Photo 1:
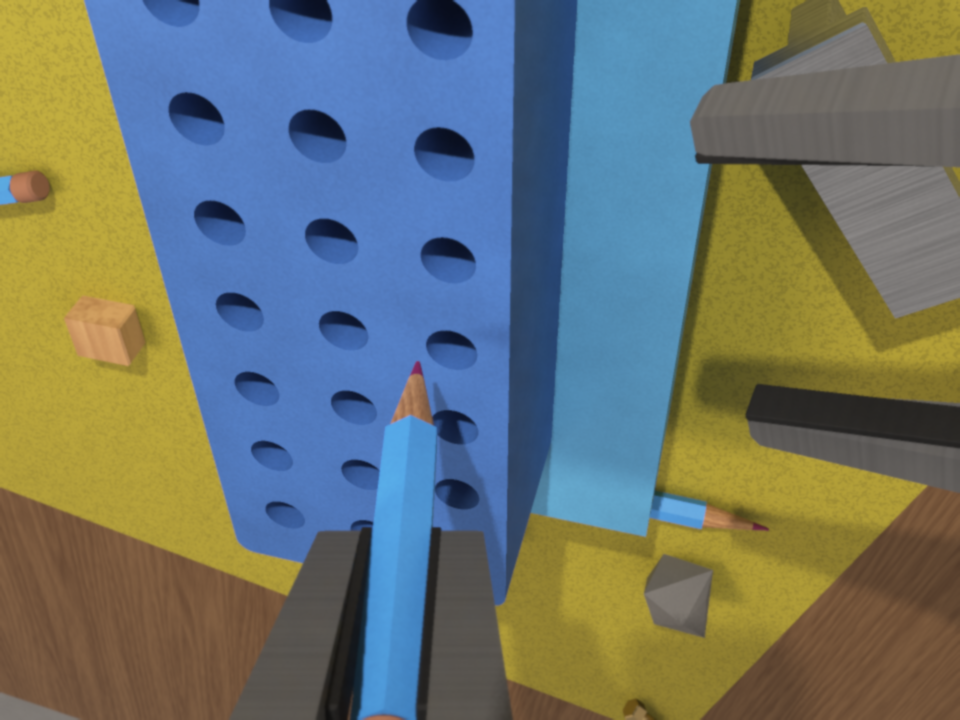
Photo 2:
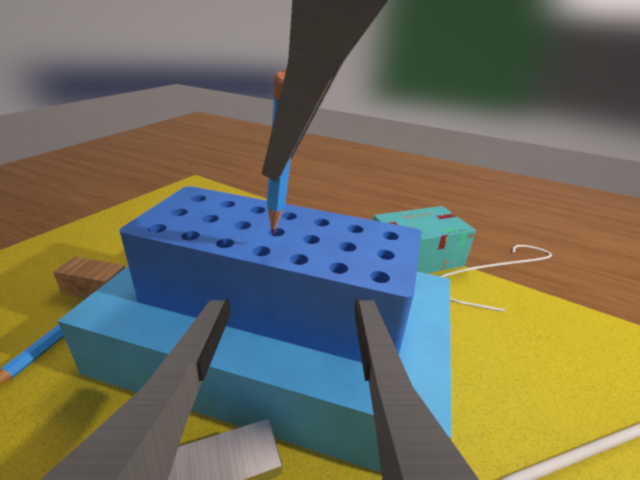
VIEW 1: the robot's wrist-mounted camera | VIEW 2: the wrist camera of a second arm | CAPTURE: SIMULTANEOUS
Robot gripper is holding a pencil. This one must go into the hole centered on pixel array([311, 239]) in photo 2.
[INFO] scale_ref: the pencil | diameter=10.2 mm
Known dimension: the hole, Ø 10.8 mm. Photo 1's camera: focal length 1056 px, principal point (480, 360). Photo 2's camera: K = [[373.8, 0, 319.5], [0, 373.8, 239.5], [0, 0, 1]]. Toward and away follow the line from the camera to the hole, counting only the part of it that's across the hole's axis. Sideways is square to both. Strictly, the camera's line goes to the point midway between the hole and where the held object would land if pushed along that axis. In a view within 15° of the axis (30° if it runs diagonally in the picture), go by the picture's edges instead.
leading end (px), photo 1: (417, 363)
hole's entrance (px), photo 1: (331, 241)
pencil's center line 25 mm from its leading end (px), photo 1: (410, 444)
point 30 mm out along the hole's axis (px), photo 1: (269, 346)
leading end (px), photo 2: (272, 234)
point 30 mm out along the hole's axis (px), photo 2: (313, 195)
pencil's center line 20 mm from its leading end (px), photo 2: (275, 209)
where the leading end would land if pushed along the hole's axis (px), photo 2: (272, 250)
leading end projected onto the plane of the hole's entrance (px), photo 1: (434, 326)
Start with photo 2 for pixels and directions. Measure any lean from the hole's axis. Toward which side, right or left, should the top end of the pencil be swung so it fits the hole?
left
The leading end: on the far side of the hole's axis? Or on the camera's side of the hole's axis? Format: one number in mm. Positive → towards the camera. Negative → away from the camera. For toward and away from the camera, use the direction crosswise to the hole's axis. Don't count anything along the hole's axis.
13.0
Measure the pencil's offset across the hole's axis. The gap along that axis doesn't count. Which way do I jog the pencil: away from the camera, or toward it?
away
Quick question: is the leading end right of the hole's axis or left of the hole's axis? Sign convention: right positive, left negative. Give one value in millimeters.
-22.9
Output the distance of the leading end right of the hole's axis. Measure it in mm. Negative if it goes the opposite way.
-22.9
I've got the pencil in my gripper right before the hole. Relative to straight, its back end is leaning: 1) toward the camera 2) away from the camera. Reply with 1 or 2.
1
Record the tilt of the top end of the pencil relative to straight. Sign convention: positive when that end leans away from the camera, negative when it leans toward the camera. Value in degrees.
-18°
